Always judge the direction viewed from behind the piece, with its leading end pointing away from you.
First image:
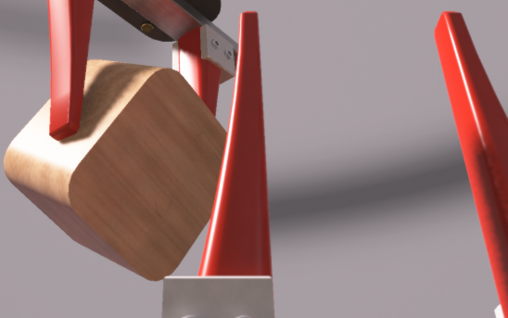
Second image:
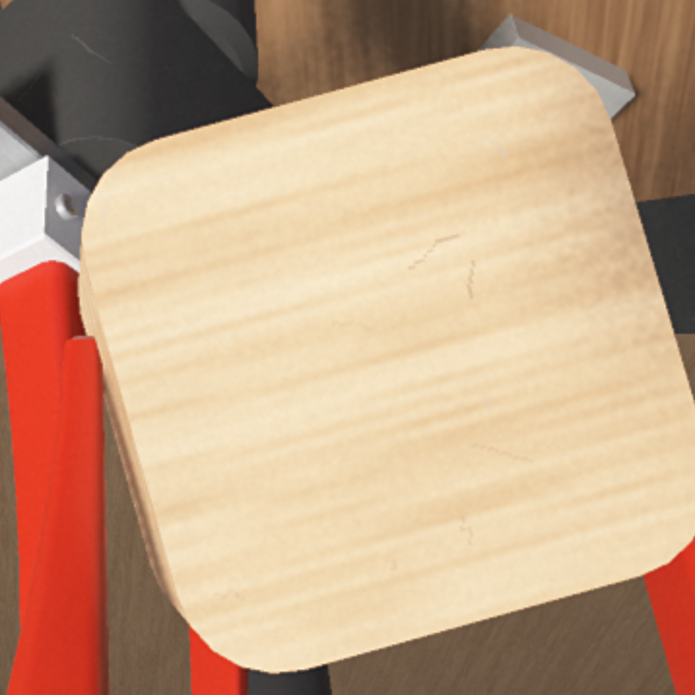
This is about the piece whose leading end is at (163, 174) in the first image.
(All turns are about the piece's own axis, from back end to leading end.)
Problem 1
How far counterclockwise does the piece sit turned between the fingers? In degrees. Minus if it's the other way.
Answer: 15
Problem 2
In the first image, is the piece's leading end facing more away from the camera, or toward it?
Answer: Toward
